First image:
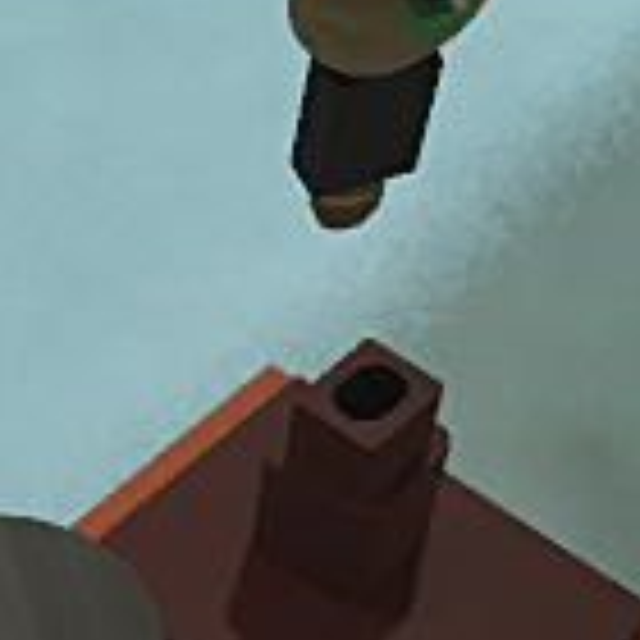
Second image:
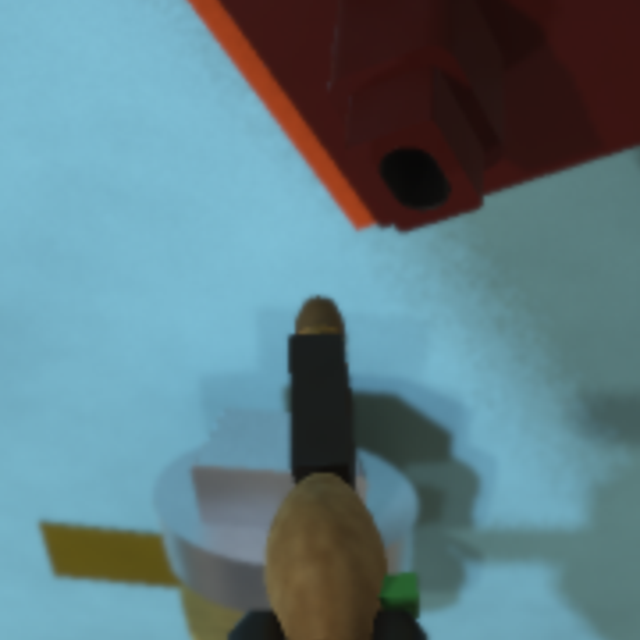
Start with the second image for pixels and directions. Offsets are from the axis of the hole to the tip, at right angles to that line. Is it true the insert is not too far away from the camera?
No

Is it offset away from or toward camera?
Away

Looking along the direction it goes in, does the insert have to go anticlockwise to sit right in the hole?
Yes

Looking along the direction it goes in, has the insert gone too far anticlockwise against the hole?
No

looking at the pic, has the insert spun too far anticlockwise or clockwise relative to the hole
clockwise

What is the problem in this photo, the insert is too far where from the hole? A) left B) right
A

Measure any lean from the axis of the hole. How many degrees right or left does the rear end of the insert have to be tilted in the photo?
5° left.
